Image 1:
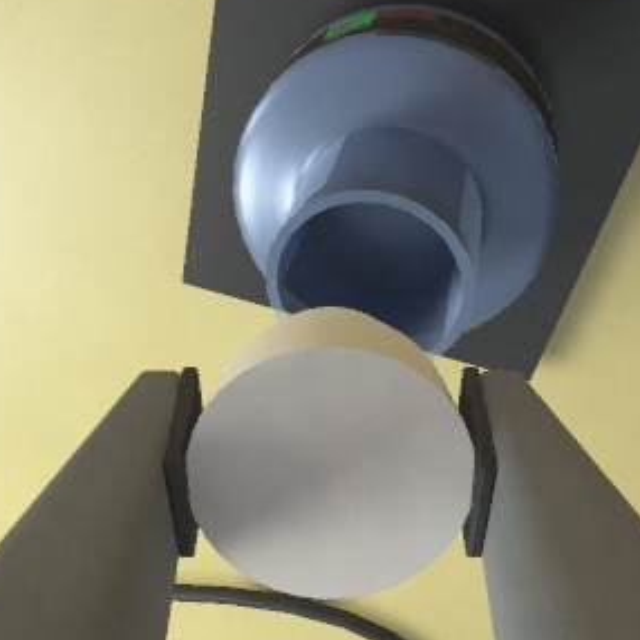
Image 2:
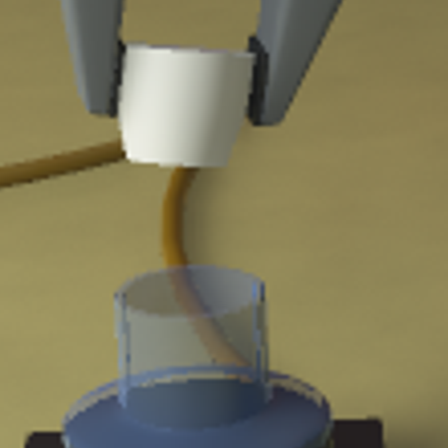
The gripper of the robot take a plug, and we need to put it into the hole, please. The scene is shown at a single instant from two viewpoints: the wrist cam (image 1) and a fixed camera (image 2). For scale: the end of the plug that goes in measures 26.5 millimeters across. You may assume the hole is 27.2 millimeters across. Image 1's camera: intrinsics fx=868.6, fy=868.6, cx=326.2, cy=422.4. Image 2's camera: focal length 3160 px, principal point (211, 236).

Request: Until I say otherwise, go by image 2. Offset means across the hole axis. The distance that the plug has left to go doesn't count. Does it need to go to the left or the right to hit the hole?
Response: right

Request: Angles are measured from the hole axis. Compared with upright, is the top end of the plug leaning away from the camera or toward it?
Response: away

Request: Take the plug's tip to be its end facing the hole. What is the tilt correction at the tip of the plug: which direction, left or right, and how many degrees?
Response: Right, 7°

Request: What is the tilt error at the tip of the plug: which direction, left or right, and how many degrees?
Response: Left, 7°

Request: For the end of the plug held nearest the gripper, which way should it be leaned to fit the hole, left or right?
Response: left

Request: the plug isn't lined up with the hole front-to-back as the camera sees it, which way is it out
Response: back, away from the camera
